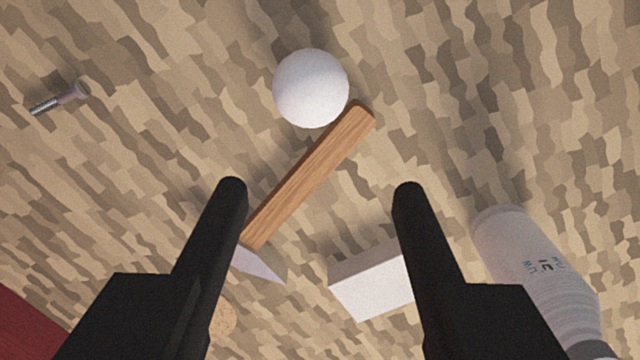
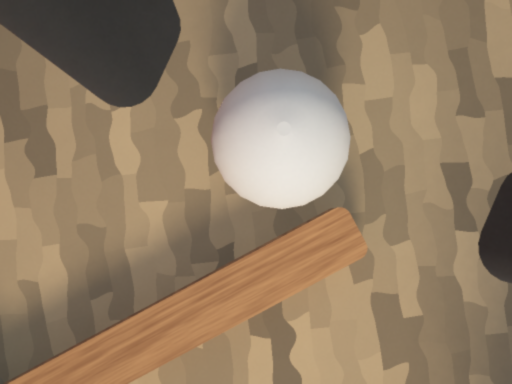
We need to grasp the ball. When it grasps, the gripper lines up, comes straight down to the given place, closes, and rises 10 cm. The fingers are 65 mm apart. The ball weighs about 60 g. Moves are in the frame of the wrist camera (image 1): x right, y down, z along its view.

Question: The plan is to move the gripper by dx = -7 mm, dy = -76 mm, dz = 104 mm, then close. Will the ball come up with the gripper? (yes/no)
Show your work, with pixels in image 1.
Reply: Open fingertips: (267, 88) and (354, 91)
Their height above the table: 30 mm
Way in: clear.
The fingers overlap it by 28 mm from their tips.
Width at the pads: 56 mm
Once gripped, the pads press on it about 10° from head-on.
Weight: about 60 g
Center of mass: (310, 89), 1 mm horizontally from the middle of where it's gripped
The pads can hold that.
Answer: yes

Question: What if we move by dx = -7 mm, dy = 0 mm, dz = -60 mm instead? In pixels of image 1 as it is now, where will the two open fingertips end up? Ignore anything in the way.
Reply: (183, 205) and (410, 211)

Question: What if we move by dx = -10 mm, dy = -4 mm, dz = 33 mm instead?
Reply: (242, 184) and (360, 188)

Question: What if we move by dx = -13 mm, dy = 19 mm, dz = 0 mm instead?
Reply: (221, 237) and (364, 241)

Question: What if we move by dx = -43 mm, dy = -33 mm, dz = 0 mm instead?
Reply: (154, 122) and (297, 127)

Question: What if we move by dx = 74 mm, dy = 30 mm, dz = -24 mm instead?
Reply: (427, 276) and (594, 281)

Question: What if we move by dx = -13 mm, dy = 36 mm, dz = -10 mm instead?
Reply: (214, 280) and (366, 285)

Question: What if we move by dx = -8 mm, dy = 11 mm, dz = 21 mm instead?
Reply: (241, 214) and (367, 218)

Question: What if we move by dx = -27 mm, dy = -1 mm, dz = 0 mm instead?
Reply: (190, 192) and (332, 197)
